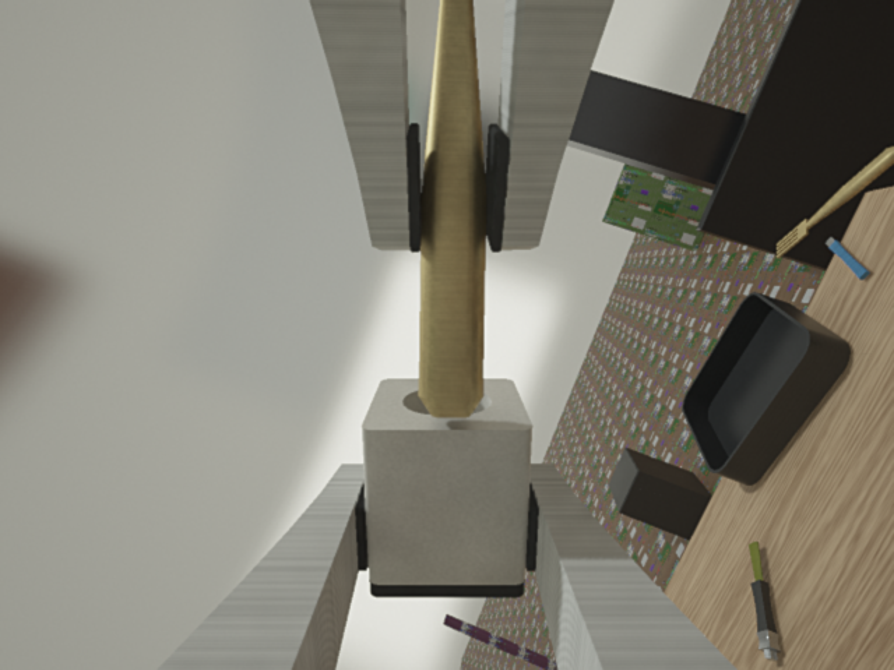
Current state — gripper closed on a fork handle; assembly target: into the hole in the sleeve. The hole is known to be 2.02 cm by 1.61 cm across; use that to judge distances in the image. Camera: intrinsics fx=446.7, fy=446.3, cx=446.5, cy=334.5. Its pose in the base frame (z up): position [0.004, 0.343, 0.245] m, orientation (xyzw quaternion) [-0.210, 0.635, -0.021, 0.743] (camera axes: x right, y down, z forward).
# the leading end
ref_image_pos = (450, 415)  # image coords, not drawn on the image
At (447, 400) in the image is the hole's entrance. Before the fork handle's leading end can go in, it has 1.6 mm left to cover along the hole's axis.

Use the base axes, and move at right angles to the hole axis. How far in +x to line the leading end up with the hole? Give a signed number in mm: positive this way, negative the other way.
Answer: 11.6
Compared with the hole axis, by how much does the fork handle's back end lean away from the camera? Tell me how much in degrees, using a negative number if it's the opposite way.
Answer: 13
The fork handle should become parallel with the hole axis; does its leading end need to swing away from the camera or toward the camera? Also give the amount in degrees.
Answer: Away, 13 degrees
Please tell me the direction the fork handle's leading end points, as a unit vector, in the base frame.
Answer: [-0.22, 0.92, -0.32]
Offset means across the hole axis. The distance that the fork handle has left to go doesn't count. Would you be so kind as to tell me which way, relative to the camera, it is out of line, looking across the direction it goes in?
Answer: Toward the camera
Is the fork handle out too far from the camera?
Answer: No
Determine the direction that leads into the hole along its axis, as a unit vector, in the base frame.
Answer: [0.00, 0.95, -0.30]
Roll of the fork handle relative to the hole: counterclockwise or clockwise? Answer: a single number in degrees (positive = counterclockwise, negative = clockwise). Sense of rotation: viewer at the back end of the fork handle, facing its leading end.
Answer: 2
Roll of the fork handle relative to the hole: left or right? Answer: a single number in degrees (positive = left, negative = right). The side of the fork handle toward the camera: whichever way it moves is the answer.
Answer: -2
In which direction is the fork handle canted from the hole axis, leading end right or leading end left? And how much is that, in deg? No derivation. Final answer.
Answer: Left, 1 degree
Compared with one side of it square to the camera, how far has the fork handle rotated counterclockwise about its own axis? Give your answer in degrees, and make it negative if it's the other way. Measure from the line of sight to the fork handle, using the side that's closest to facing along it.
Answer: 3
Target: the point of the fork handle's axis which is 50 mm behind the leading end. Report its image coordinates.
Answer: (454, 164)
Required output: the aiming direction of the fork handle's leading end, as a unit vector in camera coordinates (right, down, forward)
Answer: [-0.01, 1.00, 0.01]
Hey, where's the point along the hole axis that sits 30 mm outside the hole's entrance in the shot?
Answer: (447, 267)
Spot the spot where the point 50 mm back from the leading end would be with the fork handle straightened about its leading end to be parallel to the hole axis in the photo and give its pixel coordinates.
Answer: (451, 148)
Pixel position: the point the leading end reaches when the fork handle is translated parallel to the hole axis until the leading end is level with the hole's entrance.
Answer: (450, 423)
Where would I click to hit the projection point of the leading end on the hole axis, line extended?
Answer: (447, 393)
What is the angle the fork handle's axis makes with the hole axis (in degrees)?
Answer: 13 degrees
